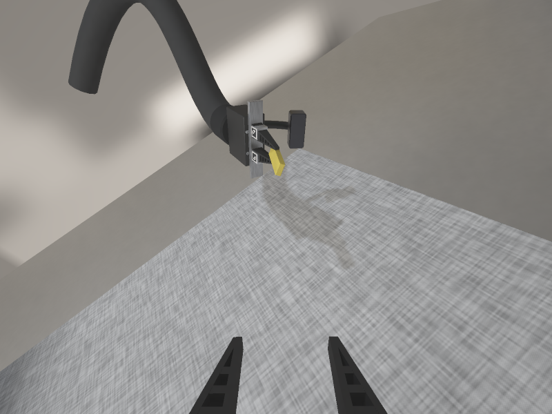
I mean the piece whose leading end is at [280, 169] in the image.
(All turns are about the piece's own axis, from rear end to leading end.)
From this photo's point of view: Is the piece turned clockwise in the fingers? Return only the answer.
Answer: Yes
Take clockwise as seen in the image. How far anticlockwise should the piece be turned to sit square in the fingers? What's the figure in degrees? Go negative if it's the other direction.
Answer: 18
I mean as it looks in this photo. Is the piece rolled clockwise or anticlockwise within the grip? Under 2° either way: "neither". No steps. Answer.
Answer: Clockwise
